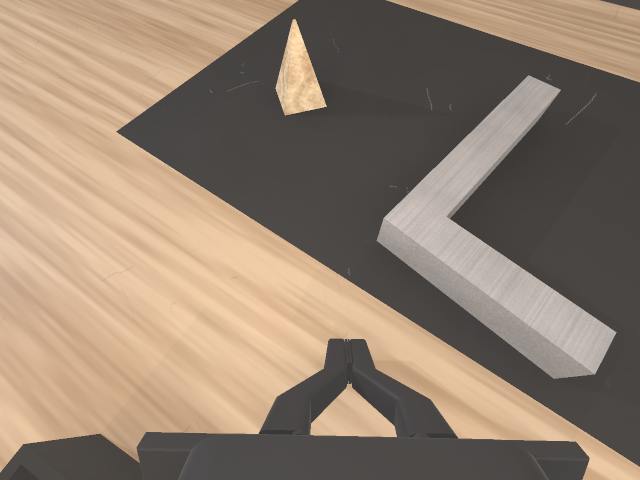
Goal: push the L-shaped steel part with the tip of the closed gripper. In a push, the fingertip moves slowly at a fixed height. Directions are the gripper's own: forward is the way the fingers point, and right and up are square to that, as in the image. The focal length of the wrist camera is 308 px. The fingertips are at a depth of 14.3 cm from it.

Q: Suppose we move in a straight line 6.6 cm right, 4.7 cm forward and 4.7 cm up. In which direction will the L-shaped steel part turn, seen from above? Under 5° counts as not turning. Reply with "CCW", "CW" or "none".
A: none
